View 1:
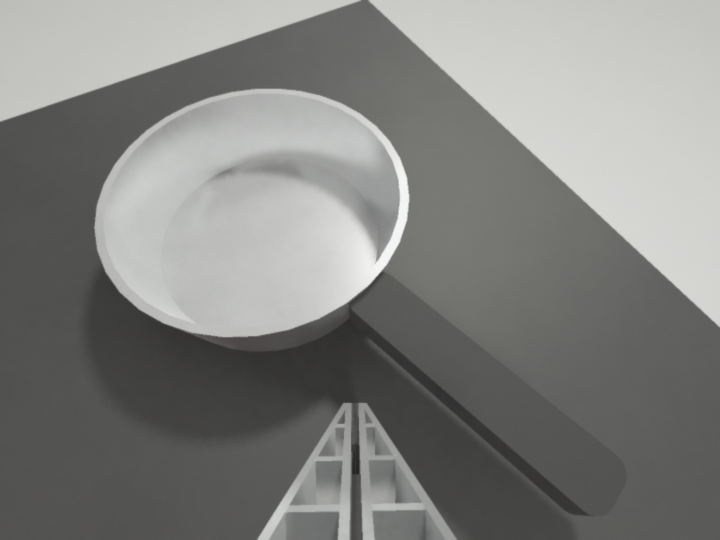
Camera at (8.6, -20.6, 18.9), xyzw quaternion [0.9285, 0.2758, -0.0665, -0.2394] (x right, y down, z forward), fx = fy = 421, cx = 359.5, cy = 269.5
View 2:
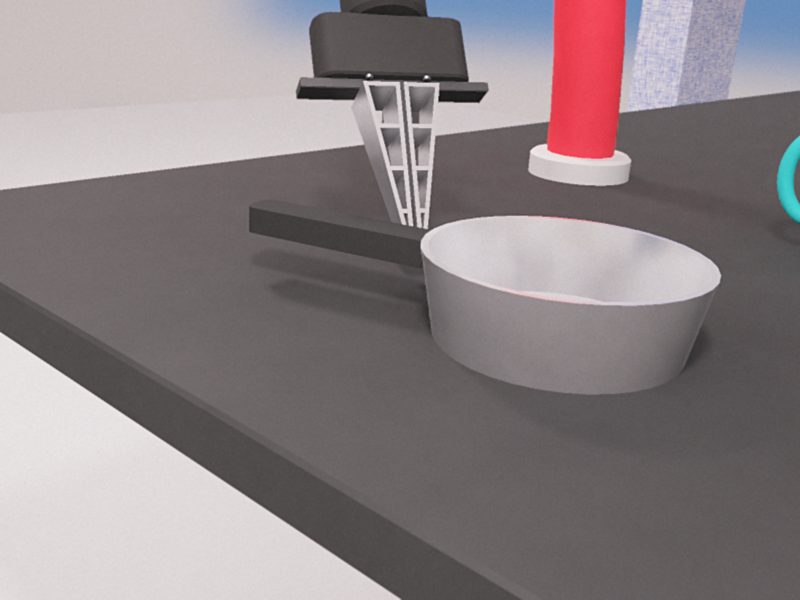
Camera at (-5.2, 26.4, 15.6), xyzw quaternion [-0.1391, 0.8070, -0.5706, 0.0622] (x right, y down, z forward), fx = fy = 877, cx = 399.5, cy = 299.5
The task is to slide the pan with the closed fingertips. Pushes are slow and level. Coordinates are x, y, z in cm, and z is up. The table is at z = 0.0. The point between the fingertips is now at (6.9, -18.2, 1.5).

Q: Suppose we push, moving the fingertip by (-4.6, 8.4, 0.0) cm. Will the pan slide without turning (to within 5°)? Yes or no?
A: No

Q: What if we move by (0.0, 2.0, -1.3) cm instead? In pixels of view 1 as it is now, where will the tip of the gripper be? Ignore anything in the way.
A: (379, 382)

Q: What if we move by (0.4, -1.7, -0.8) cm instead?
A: (338, 463)
